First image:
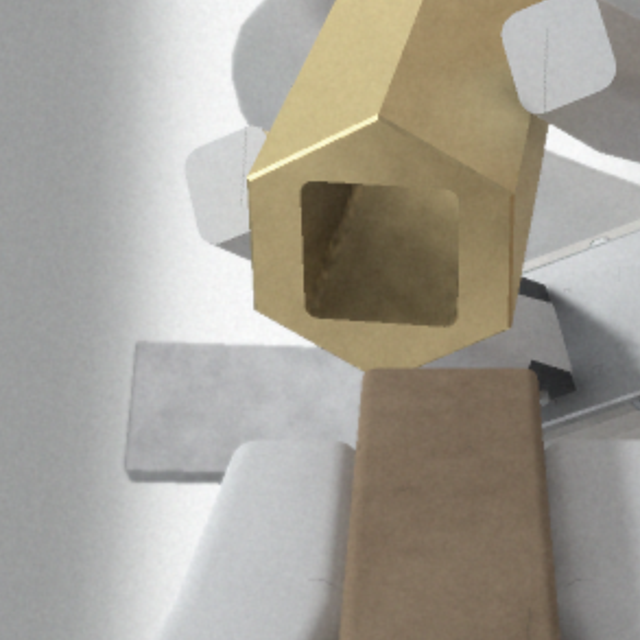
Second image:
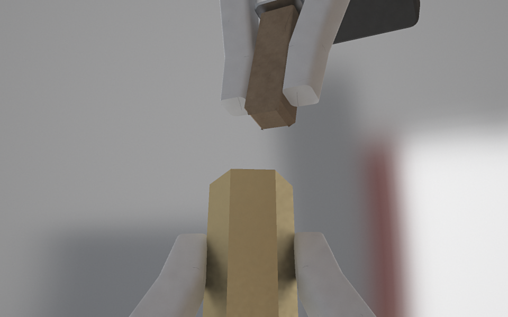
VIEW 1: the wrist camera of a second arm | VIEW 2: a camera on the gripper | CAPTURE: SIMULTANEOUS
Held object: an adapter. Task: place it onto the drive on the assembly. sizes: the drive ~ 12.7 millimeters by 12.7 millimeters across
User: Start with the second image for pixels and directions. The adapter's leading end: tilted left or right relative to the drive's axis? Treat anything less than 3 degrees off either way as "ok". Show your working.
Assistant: Leading end at (251, 184)
30 mm back along its center line: (250, 283)
If it were straight, that would be at (235, 282)
The difference has a component of 14.9 px right
At about 3.62 px/mm, that's 14.9 / 3.62 = 4.1 mm
Its tail end leans asin(4.1 / 30) = 8° that way, so its leading end points left
So: left

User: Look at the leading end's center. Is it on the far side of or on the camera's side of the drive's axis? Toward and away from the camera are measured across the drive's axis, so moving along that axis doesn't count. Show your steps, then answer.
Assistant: The second image: leading end at (251, 184), drive at (269, 120)
The first image: leading end at (380, 255), drive at (449, 430)
Let g be the gap along the axis, d the offset away from the second image's camera, and s the offset to the right in the second image
s ≈ -2.5 mm
In the second image it looks 20.3 mm out along the axis: 0.85 g + 0.53 d + 0.01 s = 20.3
In the first image it looks -5.8 mm across the axis (right is positive): -0.5 d + 0.87 s = -5.8
Solving: g = 19.4 mm, d = 7.2 mm
So: far side

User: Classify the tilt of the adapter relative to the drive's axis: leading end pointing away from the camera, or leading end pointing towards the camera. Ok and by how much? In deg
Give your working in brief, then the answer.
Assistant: If it were straight, the adapter would be seen about 67° from end-on
It's seen about 66° from end-on
Its tail end leans 67 - 66 = 1° towards the camera, so its leading end points away from the camera
So: away, 1 degree
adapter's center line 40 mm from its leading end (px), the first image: (442, 65)
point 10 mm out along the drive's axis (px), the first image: (449, 363)
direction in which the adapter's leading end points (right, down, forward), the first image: [-0.13, 0.45, -0.88]
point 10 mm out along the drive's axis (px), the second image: (265, 148)
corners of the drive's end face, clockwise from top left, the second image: (246, 113), (277, 108), (291, 126), (261, 130)
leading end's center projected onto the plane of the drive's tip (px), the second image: (259, 130)
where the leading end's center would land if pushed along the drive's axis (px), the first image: (370, 371)

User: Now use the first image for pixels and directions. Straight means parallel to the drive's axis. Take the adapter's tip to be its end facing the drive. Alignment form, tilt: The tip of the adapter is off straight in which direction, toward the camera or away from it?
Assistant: The tip is off straight by 4° away from the camera.

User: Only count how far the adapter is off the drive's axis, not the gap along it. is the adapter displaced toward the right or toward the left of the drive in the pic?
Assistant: toward the left

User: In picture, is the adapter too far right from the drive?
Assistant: No
